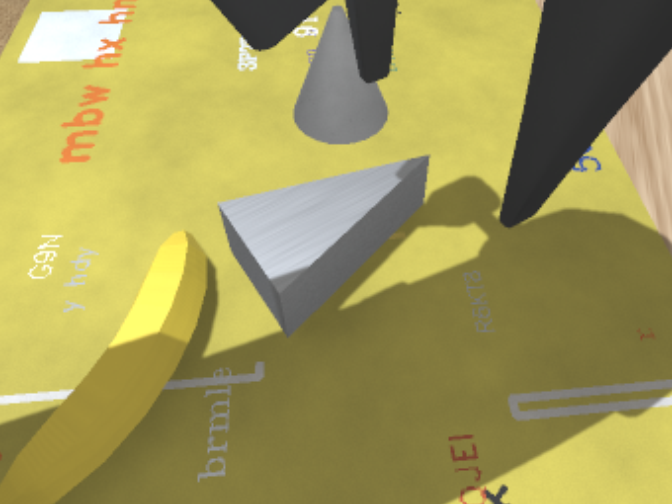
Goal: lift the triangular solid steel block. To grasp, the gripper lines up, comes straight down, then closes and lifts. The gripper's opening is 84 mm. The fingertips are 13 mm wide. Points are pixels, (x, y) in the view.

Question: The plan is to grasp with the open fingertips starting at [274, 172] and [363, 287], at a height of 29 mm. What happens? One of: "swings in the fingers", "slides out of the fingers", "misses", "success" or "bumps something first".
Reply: success
